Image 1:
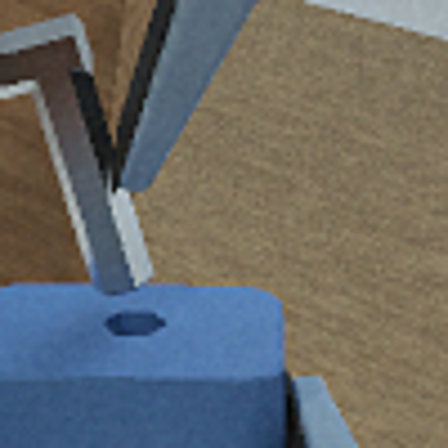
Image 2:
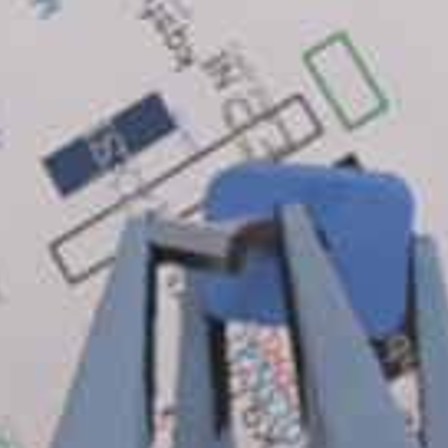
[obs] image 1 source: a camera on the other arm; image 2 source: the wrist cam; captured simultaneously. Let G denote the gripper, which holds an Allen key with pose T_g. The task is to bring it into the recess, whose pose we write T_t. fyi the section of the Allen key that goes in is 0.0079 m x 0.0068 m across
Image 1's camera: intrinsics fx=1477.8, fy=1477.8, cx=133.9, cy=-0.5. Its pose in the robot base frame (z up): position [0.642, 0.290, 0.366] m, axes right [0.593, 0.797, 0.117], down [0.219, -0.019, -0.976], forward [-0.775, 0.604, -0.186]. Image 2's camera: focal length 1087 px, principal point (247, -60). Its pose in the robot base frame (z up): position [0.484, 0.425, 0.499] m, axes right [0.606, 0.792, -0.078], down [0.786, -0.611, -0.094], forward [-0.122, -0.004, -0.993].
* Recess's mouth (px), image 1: (134, 323)
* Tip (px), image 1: (125, 284)
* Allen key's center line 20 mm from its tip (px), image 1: (78, 135)
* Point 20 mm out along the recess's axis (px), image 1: (131, 166)
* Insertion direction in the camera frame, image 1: [0.02, 0.98, 0.19]
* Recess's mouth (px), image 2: (307, 245)
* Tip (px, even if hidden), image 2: (298, 225)
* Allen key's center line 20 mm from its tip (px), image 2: (247, 239)
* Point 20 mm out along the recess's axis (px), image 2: (289, 268)
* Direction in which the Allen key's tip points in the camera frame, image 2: [0.47, 0.11, 0.88]
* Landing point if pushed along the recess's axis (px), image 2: (301, 222)
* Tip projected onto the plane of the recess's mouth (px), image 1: (125, 309)

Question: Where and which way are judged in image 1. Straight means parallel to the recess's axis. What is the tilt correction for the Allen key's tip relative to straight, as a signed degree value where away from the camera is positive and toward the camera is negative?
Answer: +2°

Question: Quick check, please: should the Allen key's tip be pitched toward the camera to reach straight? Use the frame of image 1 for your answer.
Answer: No

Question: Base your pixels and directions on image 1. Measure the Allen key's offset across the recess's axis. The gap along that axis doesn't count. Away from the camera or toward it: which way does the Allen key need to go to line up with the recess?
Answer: toward

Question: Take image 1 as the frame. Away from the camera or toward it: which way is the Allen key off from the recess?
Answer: away

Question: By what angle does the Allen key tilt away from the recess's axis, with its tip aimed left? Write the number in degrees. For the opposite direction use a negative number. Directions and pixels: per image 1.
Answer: -16

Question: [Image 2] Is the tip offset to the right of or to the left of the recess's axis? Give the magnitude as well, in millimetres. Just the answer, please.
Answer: 1.2 mm left
